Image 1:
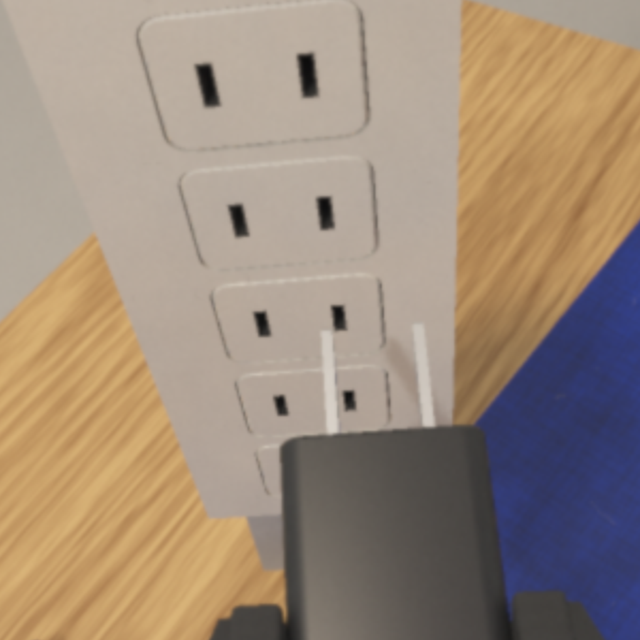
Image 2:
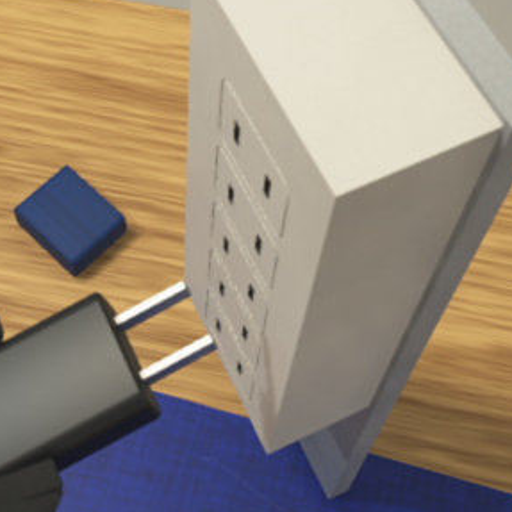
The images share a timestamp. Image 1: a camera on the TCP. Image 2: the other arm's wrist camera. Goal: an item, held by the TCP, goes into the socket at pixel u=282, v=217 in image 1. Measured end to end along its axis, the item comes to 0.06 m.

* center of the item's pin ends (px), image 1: (372, 333)
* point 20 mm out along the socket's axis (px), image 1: (282, 326)
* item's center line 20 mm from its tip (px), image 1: (384, 471)
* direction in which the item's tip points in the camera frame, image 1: [-0.04, -0.90, 0.44]
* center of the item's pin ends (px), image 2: (201, 314)
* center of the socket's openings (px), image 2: (244, 219)
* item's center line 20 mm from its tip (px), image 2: (115, 360)
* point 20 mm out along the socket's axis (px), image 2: (156, 256)
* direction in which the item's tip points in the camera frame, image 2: [0.88, -0.47, 0.04]
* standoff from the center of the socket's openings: 15 mm
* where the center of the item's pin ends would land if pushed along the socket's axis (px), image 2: (266, 285)
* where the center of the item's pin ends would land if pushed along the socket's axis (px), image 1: (366, 253)

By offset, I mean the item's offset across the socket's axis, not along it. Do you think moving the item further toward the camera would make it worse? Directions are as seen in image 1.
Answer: No

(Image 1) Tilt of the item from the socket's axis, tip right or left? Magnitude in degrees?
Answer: 1° left

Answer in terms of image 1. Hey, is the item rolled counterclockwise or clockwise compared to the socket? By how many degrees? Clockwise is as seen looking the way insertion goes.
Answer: 0°

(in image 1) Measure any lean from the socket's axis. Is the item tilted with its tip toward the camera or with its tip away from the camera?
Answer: It's tilted 14° with its tip toward the camera.

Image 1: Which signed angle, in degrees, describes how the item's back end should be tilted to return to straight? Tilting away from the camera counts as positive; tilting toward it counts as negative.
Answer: -14°

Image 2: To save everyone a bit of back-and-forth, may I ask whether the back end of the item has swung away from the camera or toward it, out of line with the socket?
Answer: Away
